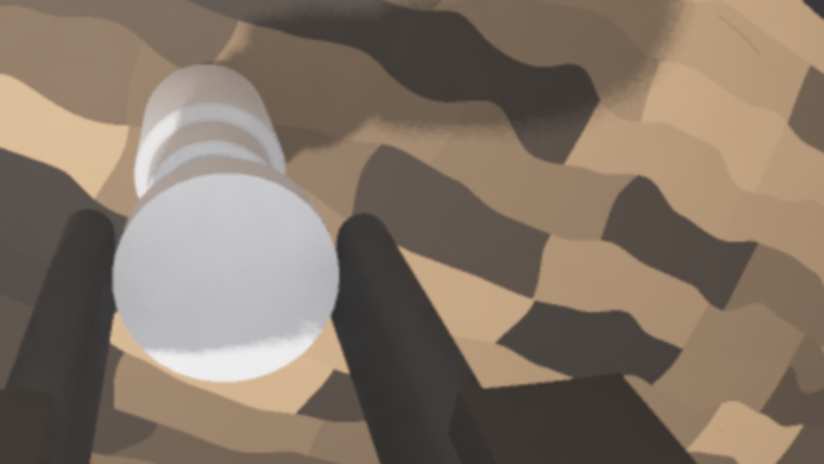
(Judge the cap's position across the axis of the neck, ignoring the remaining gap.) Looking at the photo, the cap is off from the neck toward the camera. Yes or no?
Yes
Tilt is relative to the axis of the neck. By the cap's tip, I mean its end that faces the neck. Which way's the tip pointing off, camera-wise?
Away from the camera.
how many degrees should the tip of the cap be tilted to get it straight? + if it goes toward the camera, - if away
+5.7°
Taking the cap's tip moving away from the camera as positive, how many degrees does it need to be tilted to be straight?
-5.7°
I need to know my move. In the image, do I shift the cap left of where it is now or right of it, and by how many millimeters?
Left of it, 1 mm
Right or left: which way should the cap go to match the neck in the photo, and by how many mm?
Left, 1 mm
